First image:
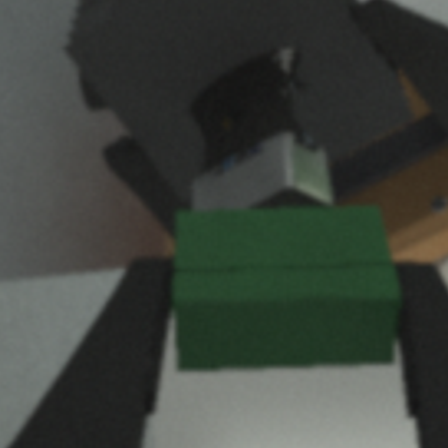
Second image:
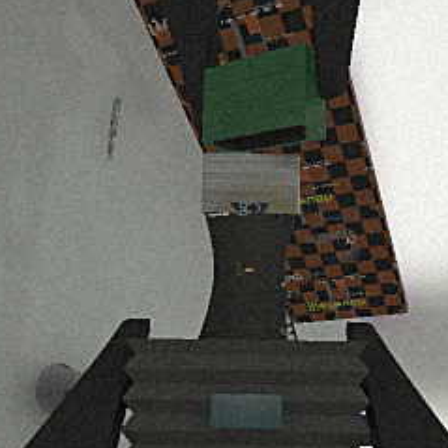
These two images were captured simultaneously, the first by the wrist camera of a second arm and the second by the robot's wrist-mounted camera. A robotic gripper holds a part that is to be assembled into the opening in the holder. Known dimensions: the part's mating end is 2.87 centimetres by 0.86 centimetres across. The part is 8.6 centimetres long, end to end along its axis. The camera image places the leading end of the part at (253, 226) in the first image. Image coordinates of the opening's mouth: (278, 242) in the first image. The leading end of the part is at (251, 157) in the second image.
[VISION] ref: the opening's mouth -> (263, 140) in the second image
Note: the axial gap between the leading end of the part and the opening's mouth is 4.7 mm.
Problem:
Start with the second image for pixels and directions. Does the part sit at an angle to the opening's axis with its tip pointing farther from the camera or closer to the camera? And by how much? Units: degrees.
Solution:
0.0°
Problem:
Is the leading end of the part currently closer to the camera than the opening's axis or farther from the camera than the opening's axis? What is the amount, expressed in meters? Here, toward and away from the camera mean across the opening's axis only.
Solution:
Farther, 0.002 m
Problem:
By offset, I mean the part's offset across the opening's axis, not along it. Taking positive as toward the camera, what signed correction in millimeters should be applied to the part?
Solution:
+2 mm
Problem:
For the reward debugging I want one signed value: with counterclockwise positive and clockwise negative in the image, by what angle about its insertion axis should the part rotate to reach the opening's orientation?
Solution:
31.2°
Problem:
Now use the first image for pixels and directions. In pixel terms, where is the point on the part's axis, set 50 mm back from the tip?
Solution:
(245, 93)
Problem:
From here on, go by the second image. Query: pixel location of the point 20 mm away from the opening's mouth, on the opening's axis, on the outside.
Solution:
(262, 205)
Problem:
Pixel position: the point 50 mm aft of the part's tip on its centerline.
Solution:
(248, 324)
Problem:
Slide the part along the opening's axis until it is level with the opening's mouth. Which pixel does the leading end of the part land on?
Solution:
(251, 142)
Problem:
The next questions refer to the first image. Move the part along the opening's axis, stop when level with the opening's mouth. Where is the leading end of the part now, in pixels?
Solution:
(254, 242)
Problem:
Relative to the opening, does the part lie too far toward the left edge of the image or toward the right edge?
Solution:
It lies too far toward the left edge.
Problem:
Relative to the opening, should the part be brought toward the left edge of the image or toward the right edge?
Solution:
It should be brought toward the right edge.
